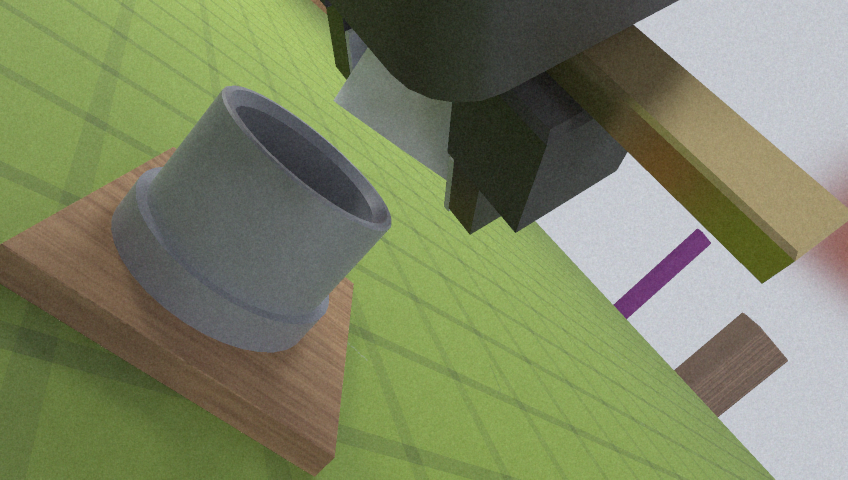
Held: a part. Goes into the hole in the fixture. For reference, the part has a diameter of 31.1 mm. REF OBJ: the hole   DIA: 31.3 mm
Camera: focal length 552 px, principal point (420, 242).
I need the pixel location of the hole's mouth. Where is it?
(314, 156)

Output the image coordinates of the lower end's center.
(400, 147)

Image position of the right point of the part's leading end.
(464, 191)

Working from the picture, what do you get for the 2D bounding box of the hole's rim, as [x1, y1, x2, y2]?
[242, 97, 378, 215]

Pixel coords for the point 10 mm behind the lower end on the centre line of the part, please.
(429, 104)

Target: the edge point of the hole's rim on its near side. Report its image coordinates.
(295, 170)

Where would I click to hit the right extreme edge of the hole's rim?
(378, 211)

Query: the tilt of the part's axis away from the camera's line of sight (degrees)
89°

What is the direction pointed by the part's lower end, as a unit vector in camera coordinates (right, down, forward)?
[-0.57, 0.81, 0.13]

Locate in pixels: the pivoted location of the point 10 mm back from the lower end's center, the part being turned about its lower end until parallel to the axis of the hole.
(435, 108)

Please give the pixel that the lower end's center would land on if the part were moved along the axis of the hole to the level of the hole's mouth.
(364, 187)

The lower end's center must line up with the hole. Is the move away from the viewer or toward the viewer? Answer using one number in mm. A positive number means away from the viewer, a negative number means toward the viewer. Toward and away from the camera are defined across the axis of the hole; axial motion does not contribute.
-7.5

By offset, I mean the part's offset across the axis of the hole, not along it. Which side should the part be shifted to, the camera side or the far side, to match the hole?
The camera side, 7.5 mm.

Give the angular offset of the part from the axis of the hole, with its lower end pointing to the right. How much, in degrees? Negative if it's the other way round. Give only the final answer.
7

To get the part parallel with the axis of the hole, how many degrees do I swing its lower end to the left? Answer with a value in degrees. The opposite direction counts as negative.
7

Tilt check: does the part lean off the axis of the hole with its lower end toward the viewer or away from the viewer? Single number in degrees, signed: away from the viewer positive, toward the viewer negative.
-7

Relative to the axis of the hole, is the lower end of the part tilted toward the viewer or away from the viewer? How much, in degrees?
Toward, 7°

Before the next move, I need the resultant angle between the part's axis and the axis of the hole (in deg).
10°

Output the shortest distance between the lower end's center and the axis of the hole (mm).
13.3 mm
